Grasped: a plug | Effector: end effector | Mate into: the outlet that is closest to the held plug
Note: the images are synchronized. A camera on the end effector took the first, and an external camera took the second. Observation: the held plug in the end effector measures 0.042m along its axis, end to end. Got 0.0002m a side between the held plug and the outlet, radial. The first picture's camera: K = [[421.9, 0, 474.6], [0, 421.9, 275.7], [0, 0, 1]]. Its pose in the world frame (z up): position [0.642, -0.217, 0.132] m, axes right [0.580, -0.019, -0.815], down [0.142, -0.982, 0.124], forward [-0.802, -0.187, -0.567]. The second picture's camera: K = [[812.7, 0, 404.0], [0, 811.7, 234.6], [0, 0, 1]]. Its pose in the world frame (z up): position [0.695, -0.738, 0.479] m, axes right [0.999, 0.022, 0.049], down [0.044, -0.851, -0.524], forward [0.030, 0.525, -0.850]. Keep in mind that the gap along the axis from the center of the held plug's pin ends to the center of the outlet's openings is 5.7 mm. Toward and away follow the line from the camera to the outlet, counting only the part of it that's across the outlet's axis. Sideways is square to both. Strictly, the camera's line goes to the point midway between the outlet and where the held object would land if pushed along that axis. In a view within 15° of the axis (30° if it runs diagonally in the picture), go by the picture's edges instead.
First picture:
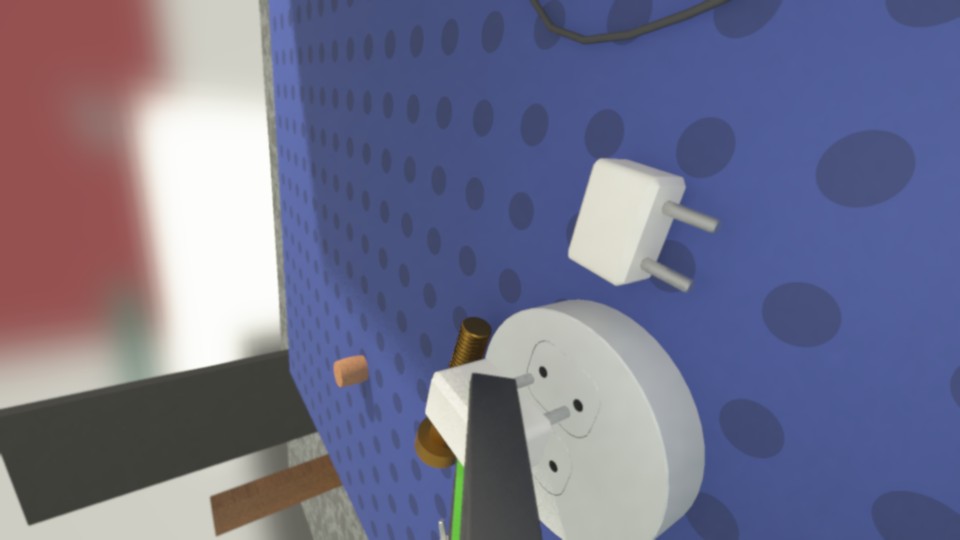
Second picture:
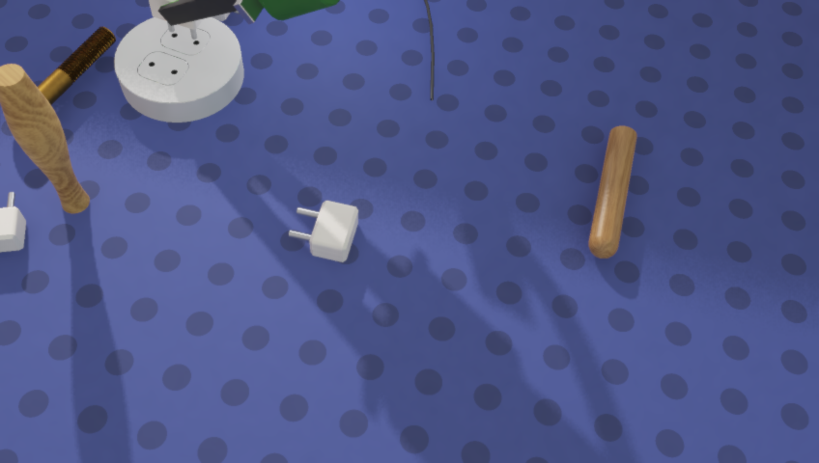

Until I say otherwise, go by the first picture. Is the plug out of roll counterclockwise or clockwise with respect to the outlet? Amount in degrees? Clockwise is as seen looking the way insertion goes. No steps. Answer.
2° counterclockwise
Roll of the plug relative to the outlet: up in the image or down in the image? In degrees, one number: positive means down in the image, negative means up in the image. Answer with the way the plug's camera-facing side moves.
-2
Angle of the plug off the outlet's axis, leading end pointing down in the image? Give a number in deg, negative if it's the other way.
+1
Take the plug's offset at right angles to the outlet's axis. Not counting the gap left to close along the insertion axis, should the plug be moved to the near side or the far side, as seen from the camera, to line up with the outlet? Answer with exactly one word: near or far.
near
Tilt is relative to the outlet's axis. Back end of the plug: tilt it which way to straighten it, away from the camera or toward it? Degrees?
Away from the camera, 2°
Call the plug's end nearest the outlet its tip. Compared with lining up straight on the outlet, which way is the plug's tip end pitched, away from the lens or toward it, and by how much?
Away from the lens, 2°
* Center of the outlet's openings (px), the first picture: [559, 388]
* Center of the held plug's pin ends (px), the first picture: [548, 394]
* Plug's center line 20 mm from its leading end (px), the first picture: [506, 409]
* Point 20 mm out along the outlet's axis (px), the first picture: [519, 403]
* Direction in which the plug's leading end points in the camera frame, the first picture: [0.80, -0.10, 0.59]
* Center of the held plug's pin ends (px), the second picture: [183, 34]
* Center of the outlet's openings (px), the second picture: [185, 39]
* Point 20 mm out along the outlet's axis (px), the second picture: [180, 19]
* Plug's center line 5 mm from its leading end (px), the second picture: [182, 29]
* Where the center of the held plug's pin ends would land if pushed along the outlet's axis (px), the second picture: [184, 39]
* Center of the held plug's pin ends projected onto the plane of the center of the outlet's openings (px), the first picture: [558, 389]
